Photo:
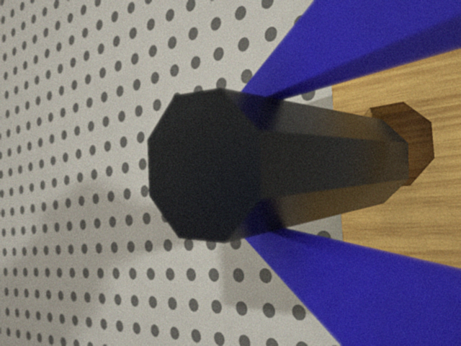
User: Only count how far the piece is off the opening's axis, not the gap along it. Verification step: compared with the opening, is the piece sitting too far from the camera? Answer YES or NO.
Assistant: YES
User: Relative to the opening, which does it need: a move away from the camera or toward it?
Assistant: toward
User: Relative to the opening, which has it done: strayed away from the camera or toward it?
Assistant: away
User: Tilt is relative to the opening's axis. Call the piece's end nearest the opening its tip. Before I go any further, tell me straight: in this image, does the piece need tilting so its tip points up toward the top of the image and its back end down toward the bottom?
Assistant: No
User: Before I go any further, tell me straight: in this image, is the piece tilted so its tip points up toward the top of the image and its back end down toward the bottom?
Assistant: Yes
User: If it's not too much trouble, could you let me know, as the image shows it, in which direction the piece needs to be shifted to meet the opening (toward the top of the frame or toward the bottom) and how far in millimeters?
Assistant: Toward the top of the frame, 8 mm
